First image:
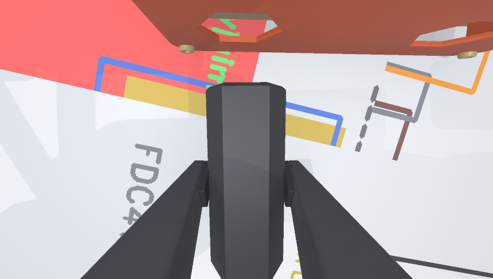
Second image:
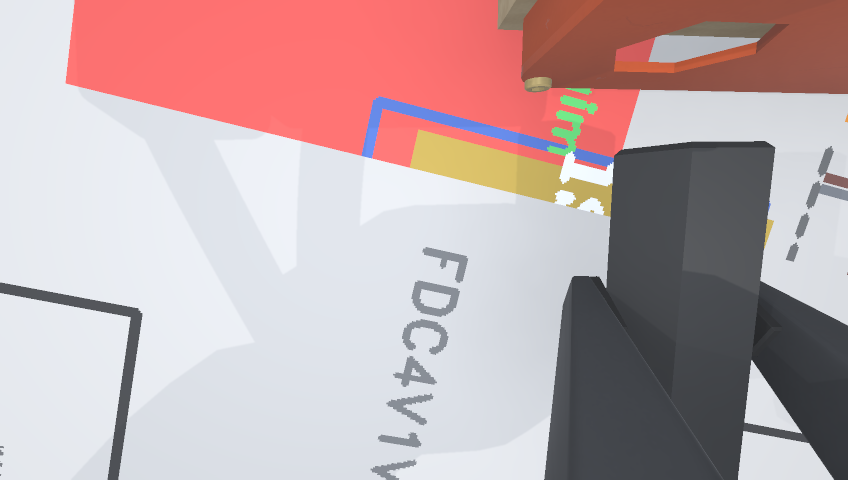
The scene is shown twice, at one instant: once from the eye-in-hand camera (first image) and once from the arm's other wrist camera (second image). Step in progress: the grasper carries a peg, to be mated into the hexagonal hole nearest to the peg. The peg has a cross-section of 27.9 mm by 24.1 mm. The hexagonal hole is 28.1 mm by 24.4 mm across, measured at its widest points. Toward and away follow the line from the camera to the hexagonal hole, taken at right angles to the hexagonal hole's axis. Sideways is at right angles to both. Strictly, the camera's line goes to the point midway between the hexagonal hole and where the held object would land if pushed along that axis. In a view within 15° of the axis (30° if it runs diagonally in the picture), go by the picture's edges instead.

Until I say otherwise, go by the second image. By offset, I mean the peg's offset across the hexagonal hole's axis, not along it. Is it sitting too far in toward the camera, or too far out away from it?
Too far out away from it

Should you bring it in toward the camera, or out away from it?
In toward the camera

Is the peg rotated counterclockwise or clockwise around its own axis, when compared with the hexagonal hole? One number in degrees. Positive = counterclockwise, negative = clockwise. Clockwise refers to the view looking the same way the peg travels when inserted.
4

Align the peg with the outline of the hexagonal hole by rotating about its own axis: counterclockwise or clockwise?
Clockwise
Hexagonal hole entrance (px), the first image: (239, 30)
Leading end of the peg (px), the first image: (245, 86)
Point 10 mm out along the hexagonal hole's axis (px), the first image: (239, 61)
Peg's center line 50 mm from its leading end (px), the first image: (246, 222)
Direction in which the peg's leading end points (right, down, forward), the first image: [-0.01, -0.99, -0.13]
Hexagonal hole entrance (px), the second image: (687, 51)
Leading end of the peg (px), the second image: (683, 149)
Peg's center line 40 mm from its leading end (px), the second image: (668, 339)
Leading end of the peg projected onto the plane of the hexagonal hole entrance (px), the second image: (692, 54)
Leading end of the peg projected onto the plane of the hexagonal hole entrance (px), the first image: (245, 31)
